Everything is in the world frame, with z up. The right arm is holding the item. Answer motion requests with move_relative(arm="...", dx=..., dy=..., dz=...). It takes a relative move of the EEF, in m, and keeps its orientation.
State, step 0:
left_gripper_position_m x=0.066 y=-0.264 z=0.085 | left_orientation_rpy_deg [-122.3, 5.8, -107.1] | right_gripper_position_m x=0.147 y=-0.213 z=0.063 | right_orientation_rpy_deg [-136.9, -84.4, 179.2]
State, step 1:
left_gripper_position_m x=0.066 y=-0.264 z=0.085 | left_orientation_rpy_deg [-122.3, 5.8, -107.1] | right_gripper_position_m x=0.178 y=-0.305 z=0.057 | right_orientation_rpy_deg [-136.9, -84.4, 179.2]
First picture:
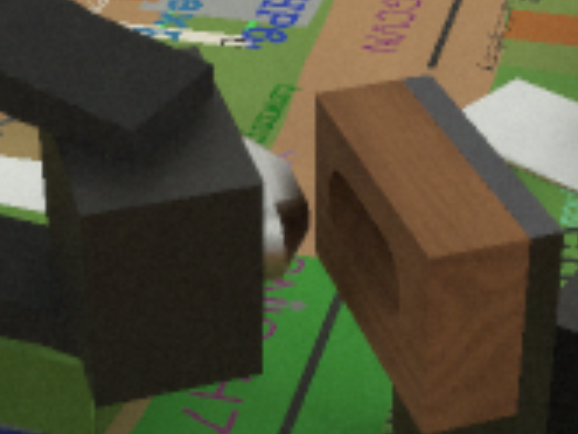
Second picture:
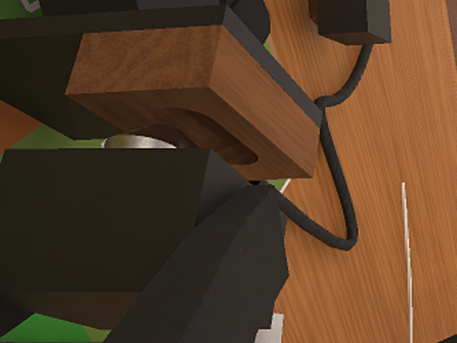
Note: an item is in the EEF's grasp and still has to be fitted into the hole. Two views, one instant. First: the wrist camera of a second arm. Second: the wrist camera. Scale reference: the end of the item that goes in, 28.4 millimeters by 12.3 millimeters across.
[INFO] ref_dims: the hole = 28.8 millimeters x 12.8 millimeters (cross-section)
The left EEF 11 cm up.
move_relative(arm="left", dx=0.000, dy=0.000, dz=0.110)
